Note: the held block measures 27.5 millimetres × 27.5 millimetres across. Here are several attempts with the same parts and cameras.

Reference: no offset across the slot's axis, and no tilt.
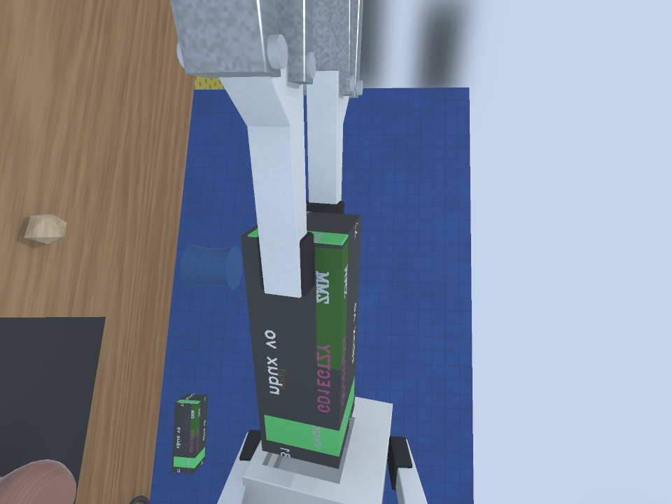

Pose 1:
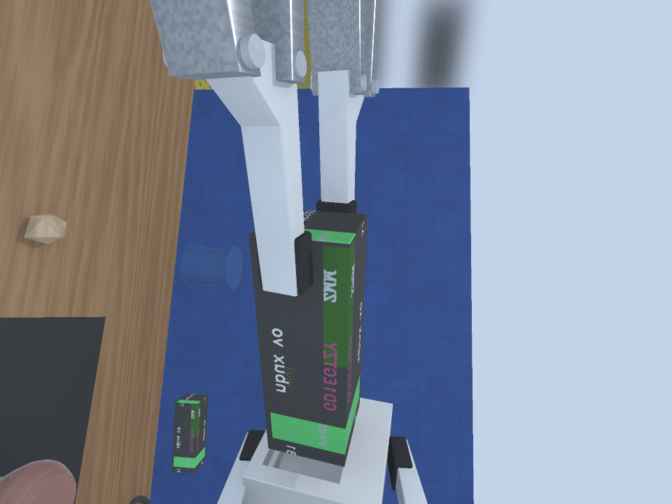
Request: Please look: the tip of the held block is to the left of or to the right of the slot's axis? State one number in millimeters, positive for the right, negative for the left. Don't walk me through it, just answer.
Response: 2.1
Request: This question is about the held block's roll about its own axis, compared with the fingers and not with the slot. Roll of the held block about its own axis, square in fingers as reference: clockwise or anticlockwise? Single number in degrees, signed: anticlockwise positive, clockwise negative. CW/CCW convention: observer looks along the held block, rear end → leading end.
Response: 7.1
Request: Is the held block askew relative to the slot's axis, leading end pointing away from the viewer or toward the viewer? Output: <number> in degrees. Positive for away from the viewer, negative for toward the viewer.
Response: 0.0
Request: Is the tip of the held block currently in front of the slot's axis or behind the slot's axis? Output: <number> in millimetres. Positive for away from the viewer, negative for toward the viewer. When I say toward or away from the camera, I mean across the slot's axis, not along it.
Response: 0.6
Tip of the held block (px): (317, 425)
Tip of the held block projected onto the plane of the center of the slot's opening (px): (317, 437)
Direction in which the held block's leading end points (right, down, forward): [-0.01, 0.93, 0.37]
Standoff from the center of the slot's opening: 6.3 mm

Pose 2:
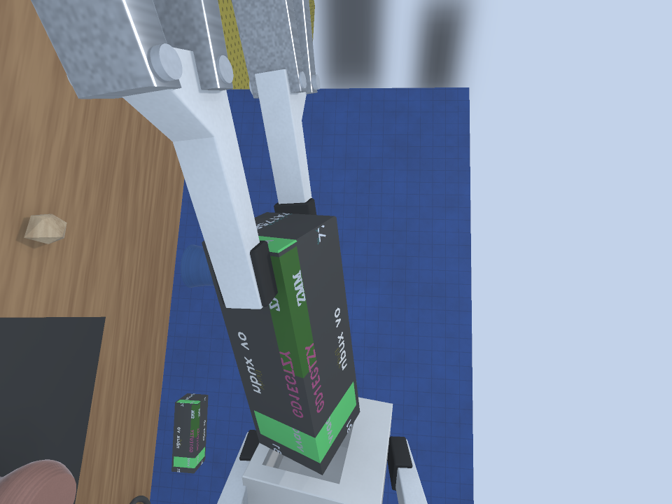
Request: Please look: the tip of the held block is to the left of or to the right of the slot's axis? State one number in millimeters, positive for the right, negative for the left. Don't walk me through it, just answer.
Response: -0.1
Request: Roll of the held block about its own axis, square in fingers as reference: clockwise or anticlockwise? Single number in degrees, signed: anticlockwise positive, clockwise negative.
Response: -16.4
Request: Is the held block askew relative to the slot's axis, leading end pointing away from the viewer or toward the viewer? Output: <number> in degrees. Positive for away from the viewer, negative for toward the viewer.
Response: 0.5
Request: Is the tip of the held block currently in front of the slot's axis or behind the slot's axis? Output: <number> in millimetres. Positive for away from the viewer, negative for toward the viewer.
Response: 0.0
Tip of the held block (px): (311, 427)
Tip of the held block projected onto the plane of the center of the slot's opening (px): (311, 439)
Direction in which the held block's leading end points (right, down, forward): [0.12, 0.92, 0.39]
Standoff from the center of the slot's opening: 6.0 mm

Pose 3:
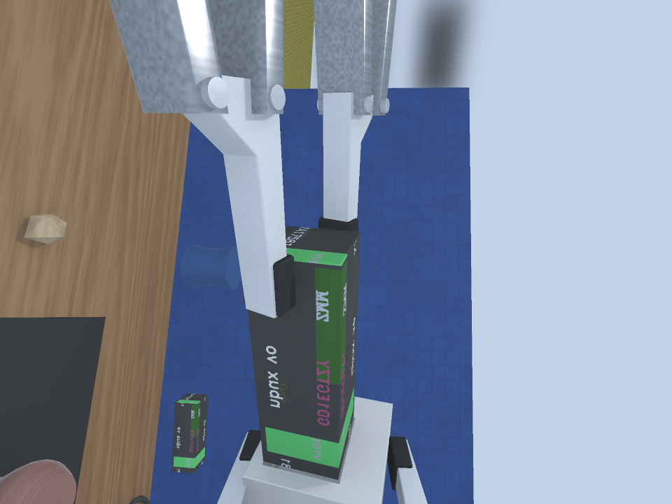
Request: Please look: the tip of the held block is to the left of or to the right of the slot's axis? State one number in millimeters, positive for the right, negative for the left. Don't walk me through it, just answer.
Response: -0.1
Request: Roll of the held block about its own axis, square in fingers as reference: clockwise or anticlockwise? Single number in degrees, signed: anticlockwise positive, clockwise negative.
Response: 15.0
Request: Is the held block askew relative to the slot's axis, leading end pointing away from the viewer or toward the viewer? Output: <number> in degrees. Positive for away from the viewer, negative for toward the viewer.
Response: 0.0
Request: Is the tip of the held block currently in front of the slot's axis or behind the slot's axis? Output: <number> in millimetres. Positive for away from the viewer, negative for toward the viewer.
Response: 0.2
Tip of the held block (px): (311, 437)
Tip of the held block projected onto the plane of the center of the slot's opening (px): (311, 438)
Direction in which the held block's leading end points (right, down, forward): [-0.01, 0.93, 0.37]
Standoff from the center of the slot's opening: 0.6 mm

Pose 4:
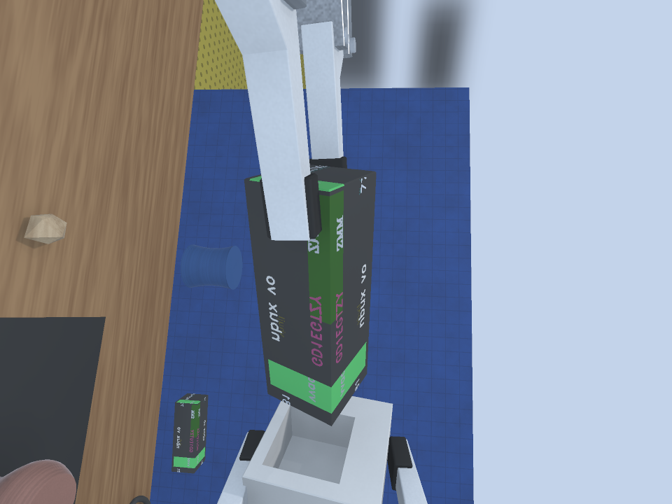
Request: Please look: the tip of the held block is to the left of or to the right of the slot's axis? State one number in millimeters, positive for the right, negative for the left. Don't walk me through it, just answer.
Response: 3.1
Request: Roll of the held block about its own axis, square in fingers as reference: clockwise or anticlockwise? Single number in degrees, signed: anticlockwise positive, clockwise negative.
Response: -18.1
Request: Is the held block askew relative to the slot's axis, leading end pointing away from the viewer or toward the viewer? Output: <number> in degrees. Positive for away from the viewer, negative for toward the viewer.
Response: 2.2
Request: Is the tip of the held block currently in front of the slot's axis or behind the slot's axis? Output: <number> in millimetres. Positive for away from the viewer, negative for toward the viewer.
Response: 7.5
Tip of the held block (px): (319, 384)
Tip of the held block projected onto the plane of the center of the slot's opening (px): (319, 422)
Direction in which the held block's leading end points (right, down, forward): [0.00, 0.91, 0.41]
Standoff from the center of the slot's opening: 19.7 mm

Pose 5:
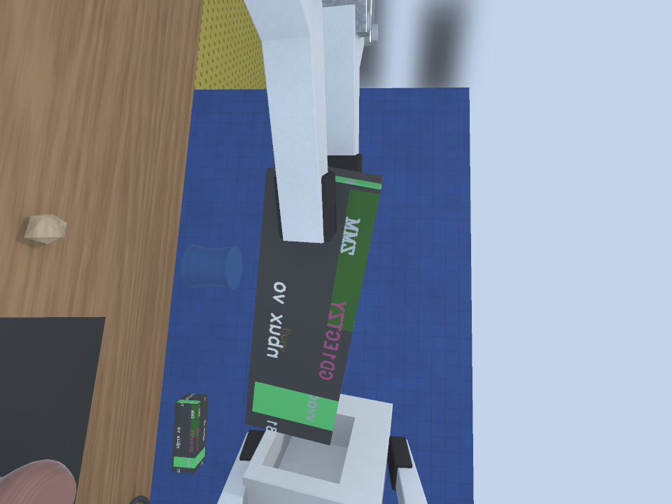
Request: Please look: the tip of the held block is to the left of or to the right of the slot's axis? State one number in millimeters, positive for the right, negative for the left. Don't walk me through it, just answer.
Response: -4.6
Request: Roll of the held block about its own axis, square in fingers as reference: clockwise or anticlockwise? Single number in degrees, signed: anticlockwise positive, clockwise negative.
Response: 4.4
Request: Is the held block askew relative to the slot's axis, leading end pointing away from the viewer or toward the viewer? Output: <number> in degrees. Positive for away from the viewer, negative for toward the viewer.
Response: -1.2
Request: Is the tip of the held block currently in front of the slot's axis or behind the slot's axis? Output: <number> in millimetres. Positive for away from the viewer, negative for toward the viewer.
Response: -3.5
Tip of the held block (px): (298, 403)
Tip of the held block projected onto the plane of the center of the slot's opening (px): (300, 448)
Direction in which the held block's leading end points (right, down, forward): [-0.15, 0.93, 0.33]
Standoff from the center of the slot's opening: 22.1 mm

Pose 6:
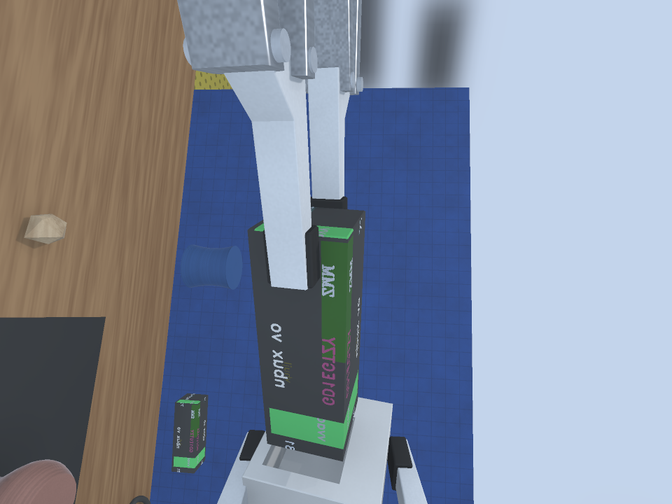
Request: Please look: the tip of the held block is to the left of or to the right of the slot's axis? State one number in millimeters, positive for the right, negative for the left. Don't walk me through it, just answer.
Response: 1.5
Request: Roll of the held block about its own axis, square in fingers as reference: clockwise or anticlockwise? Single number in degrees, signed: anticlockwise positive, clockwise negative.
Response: 0.0
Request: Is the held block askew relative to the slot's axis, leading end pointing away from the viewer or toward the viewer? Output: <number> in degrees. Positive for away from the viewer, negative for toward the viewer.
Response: 0.0
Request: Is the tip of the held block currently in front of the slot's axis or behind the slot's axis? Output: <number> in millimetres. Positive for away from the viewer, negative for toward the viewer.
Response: 1.8
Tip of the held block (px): (315, 421)
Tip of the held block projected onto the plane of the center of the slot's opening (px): (316, 435)
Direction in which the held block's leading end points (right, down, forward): [-0.01, 0.93, 0.37]
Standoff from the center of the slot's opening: 7.2 mm

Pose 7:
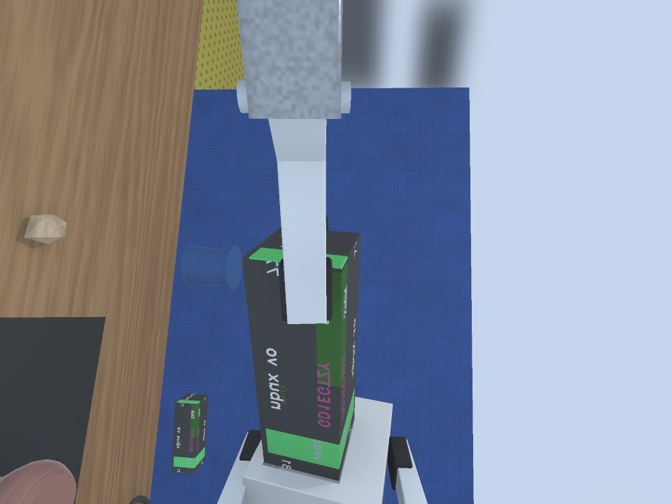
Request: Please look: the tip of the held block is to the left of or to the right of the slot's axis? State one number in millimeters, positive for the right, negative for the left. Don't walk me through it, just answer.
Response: 0.2
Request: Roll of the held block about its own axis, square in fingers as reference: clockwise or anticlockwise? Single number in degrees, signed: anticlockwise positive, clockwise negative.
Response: -16.6
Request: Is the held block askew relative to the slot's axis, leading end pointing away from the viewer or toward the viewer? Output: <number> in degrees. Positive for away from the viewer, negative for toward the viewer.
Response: 0.6
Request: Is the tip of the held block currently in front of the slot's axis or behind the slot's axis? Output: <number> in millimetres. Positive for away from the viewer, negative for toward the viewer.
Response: 0.2
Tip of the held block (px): (312, 438)
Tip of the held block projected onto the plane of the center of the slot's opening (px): (312, 438)
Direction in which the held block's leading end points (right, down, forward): [-0.01, 0.93, 0.38]
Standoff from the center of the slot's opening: 0.3 mm
